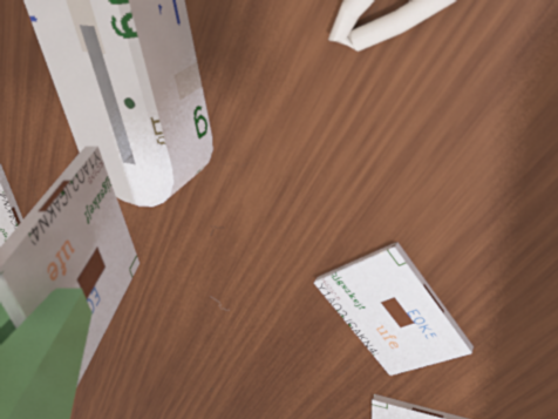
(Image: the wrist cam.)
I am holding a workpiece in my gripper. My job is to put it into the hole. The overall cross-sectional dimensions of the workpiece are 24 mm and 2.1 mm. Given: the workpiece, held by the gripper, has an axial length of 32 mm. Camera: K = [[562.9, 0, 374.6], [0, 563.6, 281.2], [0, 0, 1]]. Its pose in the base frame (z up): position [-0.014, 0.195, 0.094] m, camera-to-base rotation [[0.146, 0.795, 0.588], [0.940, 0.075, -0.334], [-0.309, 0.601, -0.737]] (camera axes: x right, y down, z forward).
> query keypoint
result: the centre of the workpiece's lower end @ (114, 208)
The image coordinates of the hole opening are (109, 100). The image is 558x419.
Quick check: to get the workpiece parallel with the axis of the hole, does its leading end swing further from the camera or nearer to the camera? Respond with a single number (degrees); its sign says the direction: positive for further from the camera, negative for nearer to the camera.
-15.3
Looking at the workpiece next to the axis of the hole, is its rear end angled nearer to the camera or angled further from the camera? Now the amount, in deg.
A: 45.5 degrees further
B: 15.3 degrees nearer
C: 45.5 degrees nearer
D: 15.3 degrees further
B
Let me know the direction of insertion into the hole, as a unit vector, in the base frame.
[0.00, 0.00, -1.00]
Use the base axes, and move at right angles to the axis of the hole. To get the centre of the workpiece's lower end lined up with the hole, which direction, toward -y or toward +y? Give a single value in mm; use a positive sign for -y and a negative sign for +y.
3.1
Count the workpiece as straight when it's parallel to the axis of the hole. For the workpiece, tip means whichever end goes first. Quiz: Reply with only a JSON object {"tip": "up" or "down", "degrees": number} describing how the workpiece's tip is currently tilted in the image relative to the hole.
{"tip": "up", "degrees": 10.4}
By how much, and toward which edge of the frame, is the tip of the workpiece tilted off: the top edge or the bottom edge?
10.4° toward the top edge
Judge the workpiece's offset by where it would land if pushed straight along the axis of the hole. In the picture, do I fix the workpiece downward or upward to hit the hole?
Fix it upward in the picture.
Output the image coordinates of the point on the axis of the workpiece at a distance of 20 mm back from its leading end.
(67, 282)
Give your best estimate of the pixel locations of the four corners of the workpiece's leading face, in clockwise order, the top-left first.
(85, 145), (98, 145), (140, 262), (128, 262)
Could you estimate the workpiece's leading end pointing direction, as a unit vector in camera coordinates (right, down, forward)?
[-0.01, -0.64, 0.77]
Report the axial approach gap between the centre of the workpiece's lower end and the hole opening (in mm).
12.0 mm
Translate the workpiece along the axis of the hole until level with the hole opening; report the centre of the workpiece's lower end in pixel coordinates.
(155, 177)
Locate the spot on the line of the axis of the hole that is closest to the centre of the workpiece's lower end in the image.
(61, 127)
